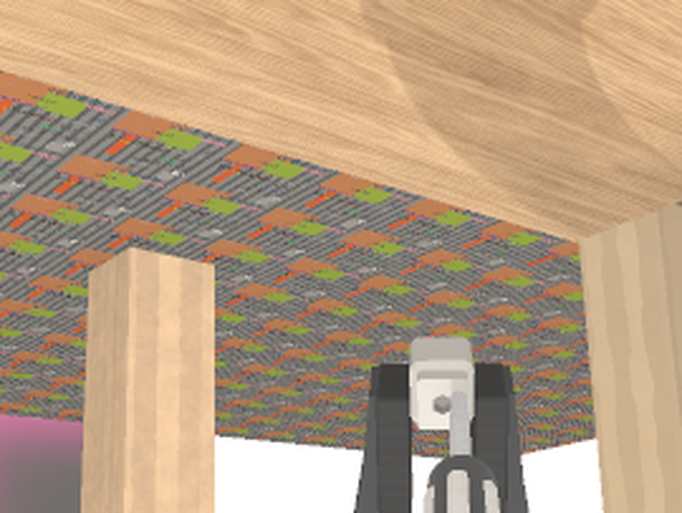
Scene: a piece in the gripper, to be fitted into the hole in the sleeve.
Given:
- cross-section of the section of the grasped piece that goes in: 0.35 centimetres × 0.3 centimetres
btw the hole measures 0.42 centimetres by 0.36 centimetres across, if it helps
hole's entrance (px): [442, 404]
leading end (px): [458, 398]
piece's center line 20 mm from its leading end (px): [460, 435]
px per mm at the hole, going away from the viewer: 5.0
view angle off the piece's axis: 19°
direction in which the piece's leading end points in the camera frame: [0.02, -0.26, 0.96]
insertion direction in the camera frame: [0.00, -0.29, 0.96]
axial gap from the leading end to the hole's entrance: 0.2 mm
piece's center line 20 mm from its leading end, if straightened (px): [462, 438]
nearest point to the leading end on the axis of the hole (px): [442, 405]
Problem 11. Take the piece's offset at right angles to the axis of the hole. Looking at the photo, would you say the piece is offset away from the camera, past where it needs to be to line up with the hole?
No
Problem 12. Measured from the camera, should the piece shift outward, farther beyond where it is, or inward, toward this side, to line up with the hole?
Outward
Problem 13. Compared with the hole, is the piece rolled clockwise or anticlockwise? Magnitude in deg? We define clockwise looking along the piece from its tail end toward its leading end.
Hard to tell from this view: probably between 6° clockwise and 28° anticlockwise. I'd look again from closer, or from another side.
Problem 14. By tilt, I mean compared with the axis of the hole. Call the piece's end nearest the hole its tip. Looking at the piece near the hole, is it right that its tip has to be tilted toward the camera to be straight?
Yes
